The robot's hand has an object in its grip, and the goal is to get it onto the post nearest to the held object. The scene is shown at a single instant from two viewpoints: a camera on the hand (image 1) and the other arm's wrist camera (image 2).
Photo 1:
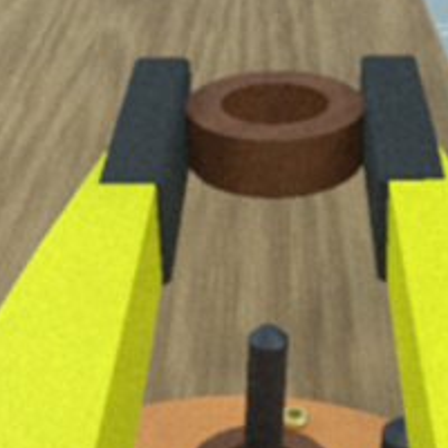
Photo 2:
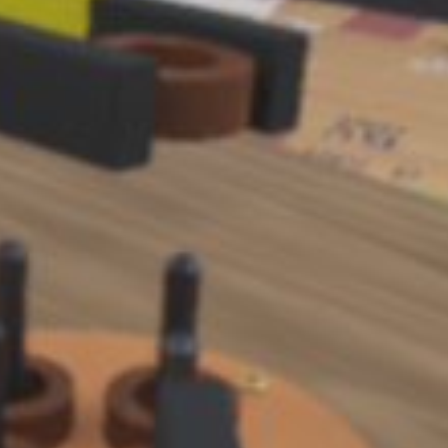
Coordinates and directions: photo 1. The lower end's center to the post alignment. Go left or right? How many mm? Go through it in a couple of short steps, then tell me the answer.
Lower end at x=276, y=159, post at x=268, y=329
Gap along the axis ≈ 33.4 mm
Pushed straight on, it lands at x=266, y=355
Its miss has a component of 1.5 px left
Scale that way ≈ 6.33 px/mm
Offset = 1.5 / 6.33 = 0.2 mm
Final answer: Right, 0.2 mm
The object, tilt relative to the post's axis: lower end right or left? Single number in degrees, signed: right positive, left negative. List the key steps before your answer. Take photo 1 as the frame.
Lower end at x=276, y=159
10 mm back along its center line: x=275, y=95
If it were straight, that would be at x=279, y=95
The difference has a component of 4.1 px left
At about 7.07 px/mm, that's 4.1 / 7.07 = 0.6 mm
Its top leans asin(0.6 / 10) = 3° that way, so its lower end points right
Final answer: 3
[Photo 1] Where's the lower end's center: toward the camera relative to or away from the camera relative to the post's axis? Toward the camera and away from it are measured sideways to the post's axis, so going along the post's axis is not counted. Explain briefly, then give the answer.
Photo 1: lower end at x=276, y=159, post at x=268, y=329
Photo 2: lower end at x=161, y=116, post at x=179, y=336
Let g be the gap along the axis, d the offset away from photo 1's camera, and s the offset to the right in photo 1
s ≈ -0.2 mm
In photo 1 it looks 24.3 mm out along the axis: 0.84 g + 0.54 d = 24.3
In photo 2 it looks 32.0 mm out along the axis: 0.89 g - 0.3 d - 0.34 s = 32.0
Solving: g = 33.5 mm, d = -7.1 mm
Final answer: Toward
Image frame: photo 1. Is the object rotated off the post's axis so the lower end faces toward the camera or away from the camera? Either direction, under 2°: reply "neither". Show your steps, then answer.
Lower end at x=276, y=159
10 mm back along its center line: x=275, y=95
If it were straight, that would be at x=279, y=95
The difference has a component of 0.5 px toward the camera
At about 2.59 px/mm, that's 0.5 / 2.59 = 0.2 mm
Its top leans asin(0.2 / 10) = 1° that way, so its lower end points away from the camera
Final answer: neither
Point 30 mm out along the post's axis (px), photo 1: x=277, y=160
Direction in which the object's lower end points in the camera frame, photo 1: [0.00, 0.92, 0.40]
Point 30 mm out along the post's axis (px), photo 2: x=194, y=153
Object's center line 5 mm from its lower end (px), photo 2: x=164, y=83
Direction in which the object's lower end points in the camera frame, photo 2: [-0.08, 0.88, 0.47]
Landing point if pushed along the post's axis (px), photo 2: x=147, y=319
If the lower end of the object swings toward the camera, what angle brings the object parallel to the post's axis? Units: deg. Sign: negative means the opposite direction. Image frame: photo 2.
-3
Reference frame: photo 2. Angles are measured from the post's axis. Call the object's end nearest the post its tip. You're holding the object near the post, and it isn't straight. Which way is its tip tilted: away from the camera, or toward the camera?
toward
